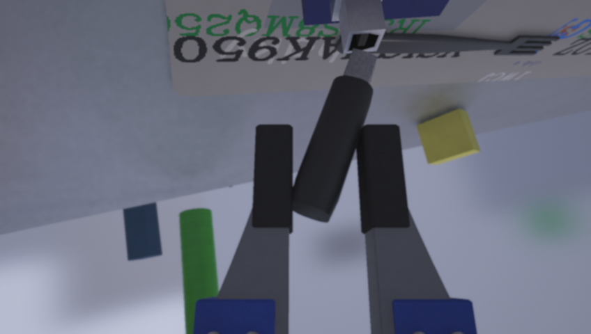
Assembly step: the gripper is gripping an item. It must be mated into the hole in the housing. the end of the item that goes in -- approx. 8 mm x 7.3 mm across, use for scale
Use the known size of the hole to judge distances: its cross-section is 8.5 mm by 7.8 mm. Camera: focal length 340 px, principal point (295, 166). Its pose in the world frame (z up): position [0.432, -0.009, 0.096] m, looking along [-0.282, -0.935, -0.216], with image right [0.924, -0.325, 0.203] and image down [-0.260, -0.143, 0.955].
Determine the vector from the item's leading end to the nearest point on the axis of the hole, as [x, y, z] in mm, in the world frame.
[0.7, 2.1, 0.0]

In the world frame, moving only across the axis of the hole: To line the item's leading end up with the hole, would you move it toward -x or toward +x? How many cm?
0.1 cm +x

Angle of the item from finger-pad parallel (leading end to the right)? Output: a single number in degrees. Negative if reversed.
20

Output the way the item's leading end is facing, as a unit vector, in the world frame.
[0.45, -0.30, -0.84]

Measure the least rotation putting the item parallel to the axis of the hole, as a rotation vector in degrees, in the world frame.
[16, 21, 1]

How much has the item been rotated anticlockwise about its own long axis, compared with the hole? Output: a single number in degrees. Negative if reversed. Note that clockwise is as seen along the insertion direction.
6

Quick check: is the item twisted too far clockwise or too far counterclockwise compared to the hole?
counterclockwise

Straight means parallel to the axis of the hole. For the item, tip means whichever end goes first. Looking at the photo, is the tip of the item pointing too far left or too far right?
It's pointing too far right.

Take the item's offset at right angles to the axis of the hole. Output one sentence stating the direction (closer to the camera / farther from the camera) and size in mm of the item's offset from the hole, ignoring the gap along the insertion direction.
The item is 2 mm farther from the camera.

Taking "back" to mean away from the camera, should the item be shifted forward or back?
forward

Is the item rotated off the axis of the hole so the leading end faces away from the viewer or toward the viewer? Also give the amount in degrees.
15° away

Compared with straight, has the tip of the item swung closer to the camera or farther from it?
farther

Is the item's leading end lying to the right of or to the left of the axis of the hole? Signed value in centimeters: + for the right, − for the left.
-0.1
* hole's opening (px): (363, 41)
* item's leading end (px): (364, 59)
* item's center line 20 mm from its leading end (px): (344, 115)
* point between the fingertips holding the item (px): (325, 133)
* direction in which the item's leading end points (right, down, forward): [0.34, -0.88, 0.33]
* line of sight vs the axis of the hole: 59°
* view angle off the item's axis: 50°
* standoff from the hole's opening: 0.4 cm
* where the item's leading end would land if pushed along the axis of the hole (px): (362, 46)
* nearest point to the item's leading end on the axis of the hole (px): (365, 55)
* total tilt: 26°
